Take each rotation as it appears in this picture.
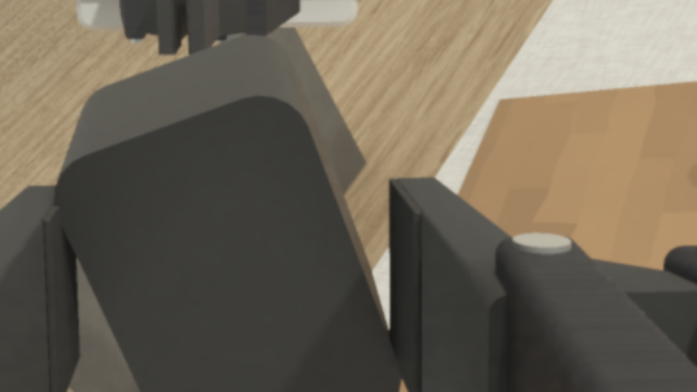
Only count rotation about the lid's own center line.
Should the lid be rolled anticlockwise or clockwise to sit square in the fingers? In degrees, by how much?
20 degrees clockwise

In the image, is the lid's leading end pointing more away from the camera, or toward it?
away
